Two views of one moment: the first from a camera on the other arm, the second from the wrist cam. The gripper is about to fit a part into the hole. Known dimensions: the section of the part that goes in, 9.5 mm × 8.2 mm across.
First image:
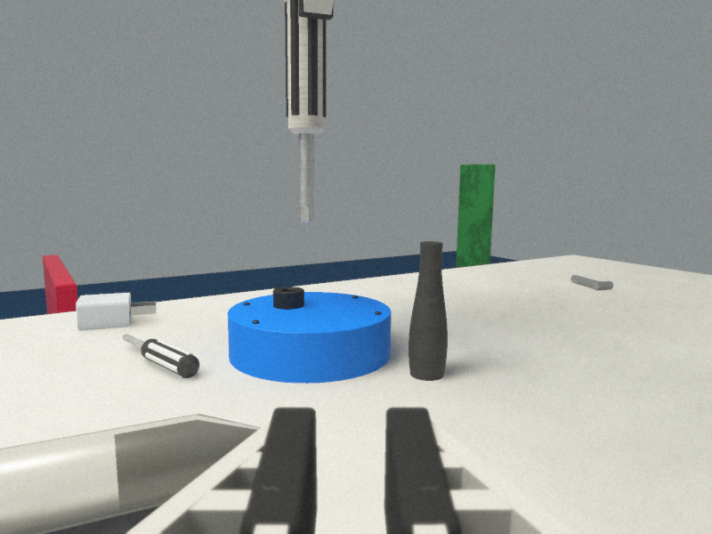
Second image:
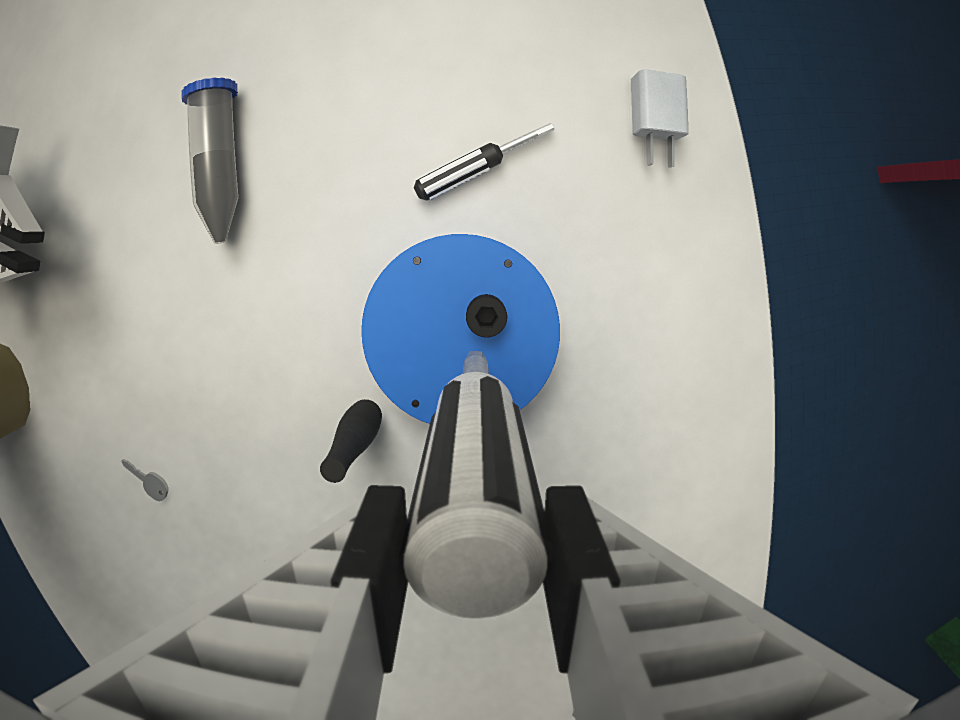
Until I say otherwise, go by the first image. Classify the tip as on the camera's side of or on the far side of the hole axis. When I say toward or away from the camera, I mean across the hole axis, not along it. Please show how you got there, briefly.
Tip at (306, 222), hole at (288, 289)
Gap along the axis ≈ 43.6 mm
Pushed straight in, it lands at (307, 290)
Its miss has a component of 0.8 px towards the camera
Scale that way ≈ 0.33 px/mm
Offset = 0.8 / 0.33 = 2.4 mm
Final answer: Camera's side
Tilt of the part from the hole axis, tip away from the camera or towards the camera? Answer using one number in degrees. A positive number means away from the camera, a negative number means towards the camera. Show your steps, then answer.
If it were straight, the part would be seen about 85° from end-on
It's seen about 85° from end-on
Its rear end leans 85 - 85 = 0°
Final answer: 0
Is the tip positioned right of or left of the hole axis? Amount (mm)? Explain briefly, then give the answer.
Tip at (306, 222), hole at (288, 289)
Gap along the axis ≈ 43.6 mm
Pushed straight in, it lands at (307, 290)
Its miss has a component of 18.4 px right
Scale that way ≈ 1.57 px/mm
Offset = 18.4 / 1.57 = 11.7 mm
Final answer: Right, 11.7 mm
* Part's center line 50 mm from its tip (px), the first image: (306, 140)
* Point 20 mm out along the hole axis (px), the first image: (288, 259)
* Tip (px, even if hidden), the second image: (475, 360)
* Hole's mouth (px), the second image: (486, 317)
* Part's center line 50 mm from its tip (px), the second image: (475, 400)
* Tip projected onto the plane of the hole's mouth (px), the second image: (475, 339)
